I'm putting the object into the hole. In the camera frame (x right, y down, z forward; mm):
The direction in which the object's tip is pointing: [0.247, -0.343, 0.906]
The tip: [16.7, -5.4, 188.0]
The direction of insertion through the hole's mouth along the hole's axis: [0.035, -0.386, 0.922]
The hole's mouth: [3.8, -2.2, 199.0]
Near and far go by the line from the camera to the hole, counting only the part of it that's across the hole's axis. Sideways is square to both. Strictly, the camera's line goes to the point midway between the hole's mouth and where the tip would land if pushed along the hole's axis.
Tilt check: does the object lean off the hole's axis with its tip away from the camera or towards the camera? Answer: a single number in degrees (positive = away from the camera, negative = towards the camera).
3

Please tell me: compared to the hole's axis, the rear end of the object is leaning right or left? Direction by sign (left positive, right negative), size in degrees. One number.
12

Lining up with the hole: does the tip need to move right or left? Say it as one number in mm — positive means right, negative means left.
-14

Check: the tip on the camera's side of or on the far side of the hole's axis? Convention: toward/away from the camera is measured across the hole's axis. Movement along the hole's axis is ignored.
Camera's side
